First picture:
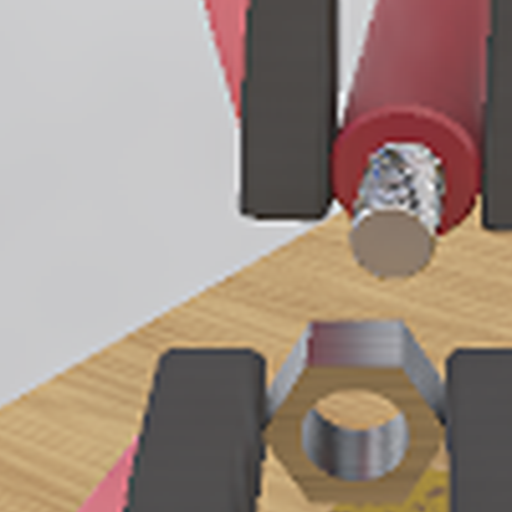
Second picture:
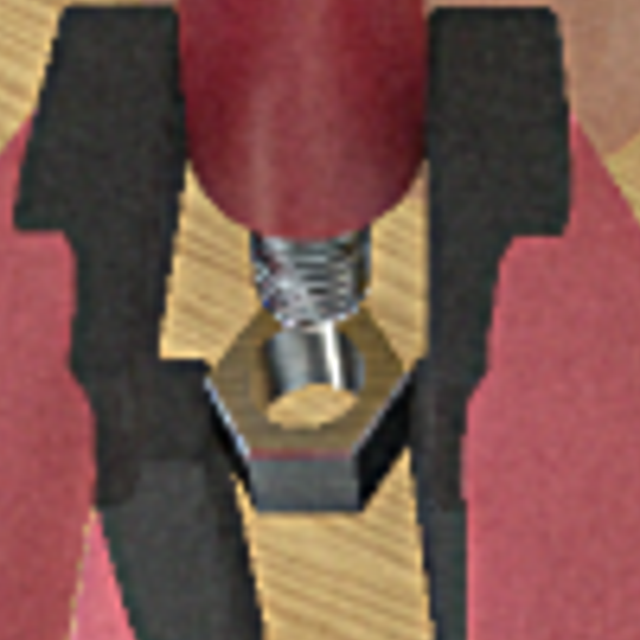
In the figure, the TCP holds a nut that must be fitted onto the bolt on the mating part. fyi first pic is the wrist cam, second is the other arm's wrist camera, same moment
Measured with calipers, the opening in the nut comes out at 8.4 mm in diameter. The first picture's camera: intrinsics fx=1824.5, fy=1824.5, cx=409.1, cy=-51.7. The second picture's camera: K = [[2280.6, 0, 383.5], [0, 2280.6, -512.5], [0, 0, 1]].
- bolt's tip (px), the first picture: (391, 243)
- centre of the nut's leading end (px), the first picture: (358, 386)
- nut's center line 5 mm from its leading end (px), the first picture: (355, 422)
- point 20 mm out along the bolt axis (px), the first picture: (365, 373)
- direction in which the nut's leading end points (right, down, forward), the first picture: [0.01, -0.35, 0.94]
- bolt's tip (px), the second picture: (312, 280)
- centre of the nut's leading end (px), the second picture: (305, 374)
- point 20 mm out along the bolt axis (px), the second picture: (320, 466)
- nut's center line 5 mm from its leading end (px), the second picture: (313, 419)
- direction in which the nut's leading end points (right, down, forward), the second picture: [-0.09, -0.84, -0.53]
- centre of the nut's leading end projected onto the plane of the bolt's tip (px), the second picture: (299, 227)
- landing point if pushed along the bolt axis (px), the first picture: (379, 284)
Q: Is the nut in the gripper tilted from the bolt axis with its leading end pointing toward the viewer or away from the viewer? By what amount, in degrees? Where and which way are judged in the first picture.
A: 1° away
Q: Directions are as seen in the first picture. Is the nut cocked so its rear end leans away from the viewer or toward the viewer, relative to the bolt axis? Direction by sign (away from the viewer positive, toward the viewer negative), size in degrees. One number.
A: -1
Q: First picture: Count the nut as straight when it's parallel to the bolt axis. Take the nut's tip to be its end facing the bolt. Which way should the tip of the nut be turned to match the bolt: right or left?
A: Right
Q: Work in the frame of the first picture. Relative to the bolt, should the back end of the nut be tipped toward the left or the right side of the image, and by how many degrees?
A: Toward the left side, 4 degrees
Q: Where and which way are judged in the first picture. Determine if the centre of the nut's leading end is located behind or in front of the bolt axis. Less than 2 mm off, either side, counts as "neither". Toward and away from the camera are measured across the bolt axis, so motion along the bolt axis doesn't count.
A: behind
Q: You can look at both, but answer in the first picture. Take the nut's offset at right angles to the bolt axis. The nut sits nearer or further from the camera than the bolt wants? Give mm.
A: Further, 4.4 mm.
